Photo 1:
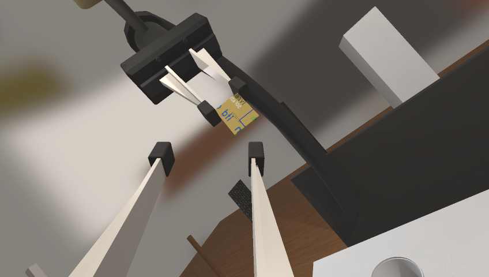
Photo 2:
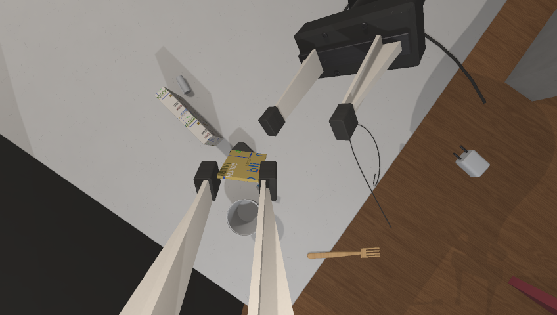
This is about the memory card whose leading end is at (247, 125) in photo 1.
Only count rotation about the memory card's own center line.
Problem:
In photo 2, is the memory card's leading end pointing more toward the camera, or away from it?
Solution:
away
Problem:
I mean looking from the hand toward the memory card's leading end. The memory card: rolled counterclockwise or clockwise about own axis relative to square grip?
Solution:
clockwise
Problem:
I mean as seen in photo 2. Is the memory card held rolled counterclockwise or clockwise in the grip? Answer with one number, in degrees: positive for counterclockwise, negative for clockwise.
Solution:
-5
